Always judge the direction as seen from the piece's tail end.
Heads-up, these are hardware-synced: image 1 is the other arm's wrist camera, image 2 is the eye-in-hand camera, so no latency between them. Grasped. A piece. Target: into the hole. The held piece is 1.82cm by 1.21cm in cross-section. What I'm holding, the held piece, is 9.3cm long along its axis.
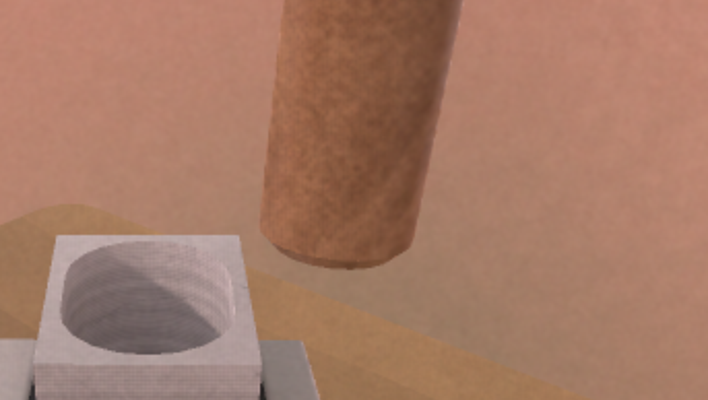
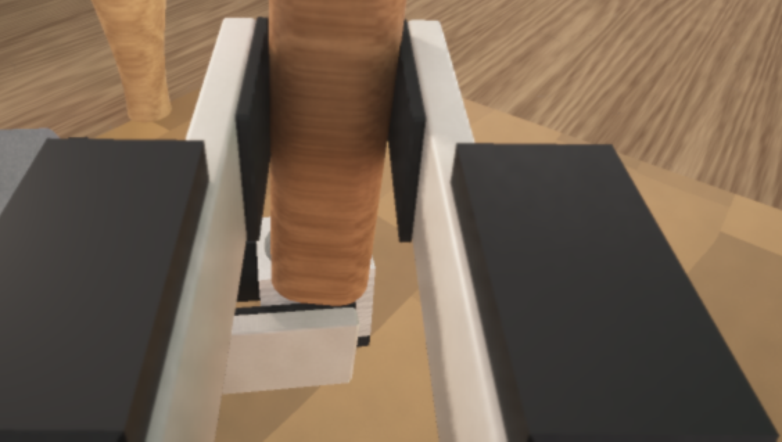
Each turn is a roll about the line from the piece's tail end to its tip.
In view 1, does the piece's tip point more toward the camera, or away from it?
away
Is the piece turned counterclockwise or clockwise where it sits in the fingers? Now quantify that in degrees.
4° clockwise
